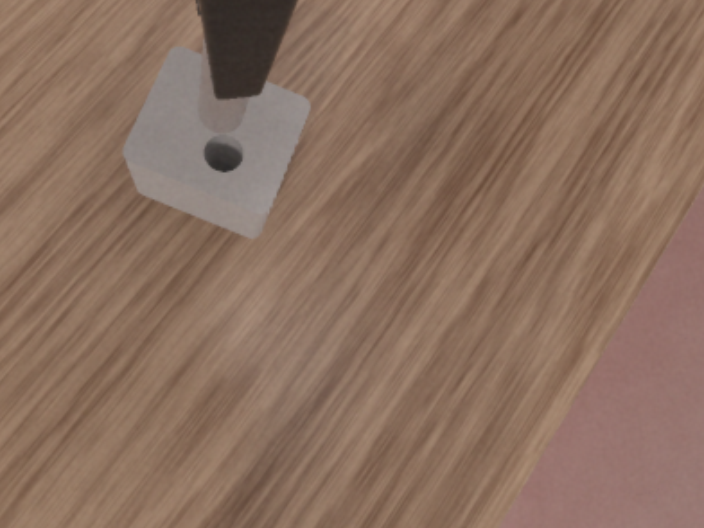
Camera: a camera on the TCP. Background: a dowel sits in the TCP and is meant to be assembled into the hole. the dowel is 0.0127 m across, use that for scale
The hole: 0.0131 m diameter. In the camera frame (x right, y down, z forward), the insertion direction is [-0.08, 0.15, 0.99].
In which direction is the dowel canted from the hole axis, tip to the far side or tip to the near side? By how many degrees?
far side, 6°
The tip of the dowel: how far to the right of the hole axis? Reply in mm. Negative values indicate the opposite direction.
-1
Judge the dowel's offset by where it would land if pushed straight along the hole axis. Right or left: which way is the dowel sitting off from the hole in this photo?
left
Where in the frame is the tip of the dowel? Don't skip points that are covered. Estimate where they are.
[220, 112]
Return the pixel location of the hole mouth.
[223, 153]
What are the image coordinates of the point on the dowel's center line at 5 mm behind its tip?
[222, 103]
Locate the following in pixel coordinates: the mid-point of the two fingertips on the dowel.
[226, 43]
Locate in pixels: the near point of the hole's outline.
[222, 172]
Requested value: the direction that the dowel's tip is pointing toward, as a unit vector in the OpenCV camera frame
[-0.15, 0.03, 0.99]
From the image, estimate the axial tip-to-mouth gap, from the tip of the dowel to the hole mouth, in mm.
24 mm
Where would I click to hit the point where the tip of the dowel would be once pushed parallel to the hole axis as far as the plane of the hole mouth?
[219, 154]
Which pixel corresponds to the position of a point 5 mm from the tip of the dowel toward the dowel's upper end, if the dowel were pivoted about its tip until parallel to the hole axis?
[221, 101]
